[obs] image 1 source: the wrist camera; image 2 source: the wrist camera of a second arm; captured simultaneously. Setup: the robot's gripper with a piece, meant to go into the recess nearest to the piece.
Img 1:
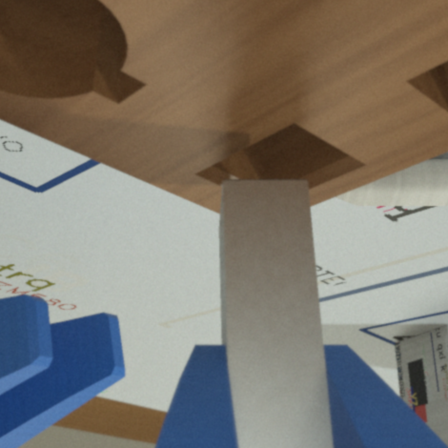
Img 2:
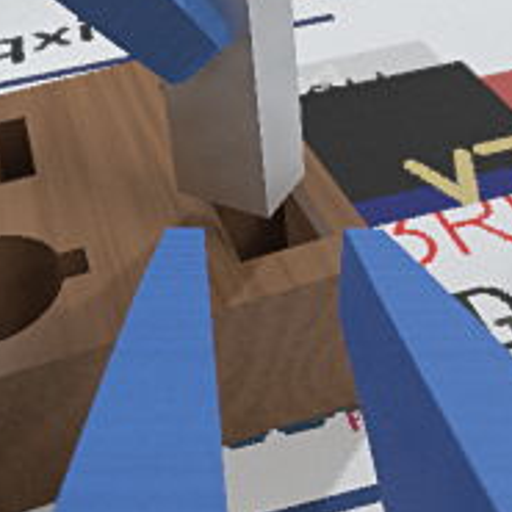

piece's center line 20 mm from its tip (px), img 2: (230, 89)
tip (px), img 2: (241, 185)
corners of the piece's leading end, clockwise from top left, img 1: (225, 179), (304, 179), (291, 225), (221, 225)
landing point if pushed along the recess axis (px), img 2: (245, 218)
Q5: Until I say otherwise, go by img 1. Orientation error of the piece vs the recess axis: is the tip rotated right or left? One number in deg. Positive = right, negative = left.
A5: -2.0
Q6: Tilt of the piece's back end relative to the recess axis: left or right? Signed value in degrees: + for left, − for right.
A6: -2.0
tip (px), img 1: (260, 203)
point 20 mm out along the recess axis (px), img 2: (251, 120)
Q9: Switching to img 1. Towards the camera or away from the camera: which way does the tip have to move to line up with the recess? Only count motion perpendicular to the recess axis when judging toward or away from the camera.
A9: away
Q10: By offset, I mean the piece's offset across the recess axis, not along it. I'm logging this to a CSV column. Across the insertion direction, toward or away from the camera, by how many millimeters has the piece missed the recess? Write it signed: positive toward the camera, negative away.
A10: 2
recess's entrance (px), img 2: (261, 209)
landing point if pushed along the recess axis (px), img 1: (259, 165)
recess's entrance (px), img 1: (279, 169)
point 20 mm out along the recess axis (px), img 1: (282, 272)
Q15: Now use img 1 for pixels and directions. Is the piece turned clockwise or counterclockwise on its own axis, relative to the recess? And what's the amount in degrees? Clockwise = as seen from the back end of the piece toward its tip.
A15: 41.6 deg counterclockwise
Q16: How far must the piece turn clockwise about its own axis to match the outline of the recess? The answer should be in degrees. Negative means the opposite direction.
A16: 41.6
